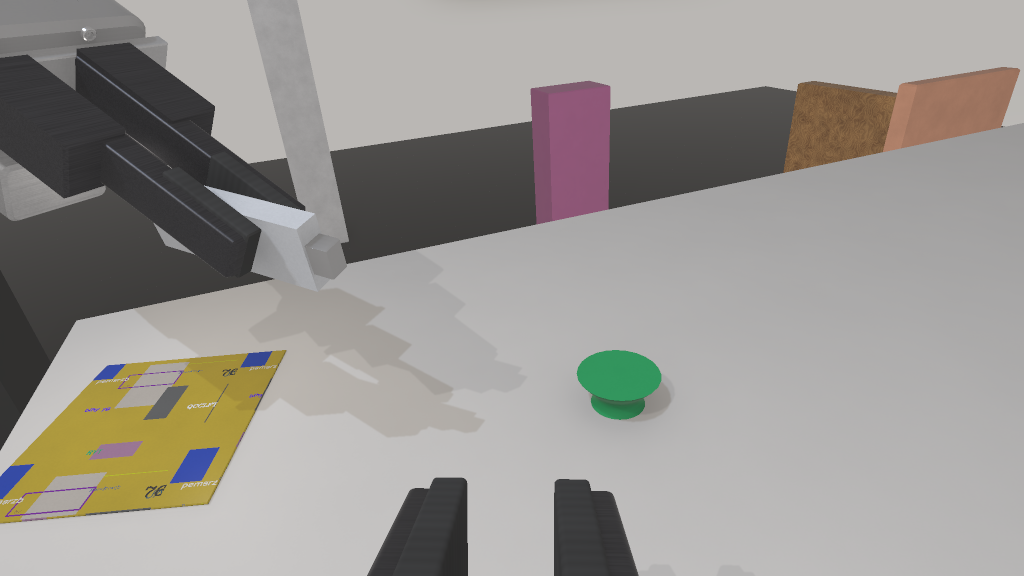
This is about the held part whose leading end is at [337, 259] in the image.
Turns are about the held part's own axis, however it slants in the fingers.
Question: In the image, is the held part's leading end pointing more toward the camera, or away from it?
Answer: toward

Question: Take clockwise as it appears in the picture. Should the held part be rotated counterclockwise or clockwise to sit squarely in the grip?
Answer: clockwise

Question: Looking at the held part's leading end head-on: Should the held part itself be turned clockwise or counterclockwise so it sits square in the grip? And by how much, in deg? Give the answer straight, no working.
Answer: 11.6 degrees clockwise
